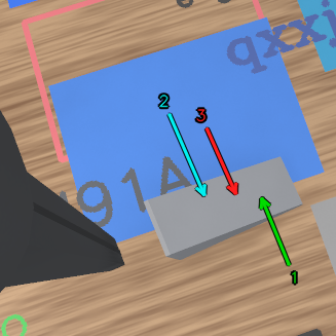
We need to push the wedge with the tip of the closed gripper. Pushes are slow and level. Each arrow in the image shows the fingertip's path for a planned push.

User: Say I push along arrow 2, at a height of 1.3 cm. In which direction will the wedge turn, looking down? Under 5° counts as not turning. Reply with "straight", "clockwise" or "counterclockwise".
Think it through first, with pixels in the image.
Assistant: The push goes from [169, 114] to [204, 194].
In the image, it goes mostly down.
The center of mass is at [212, 212].
The push's line passes through the center of mass.
Pushing down, through the center of mass, slides it with almost no turn.
Answer: straight
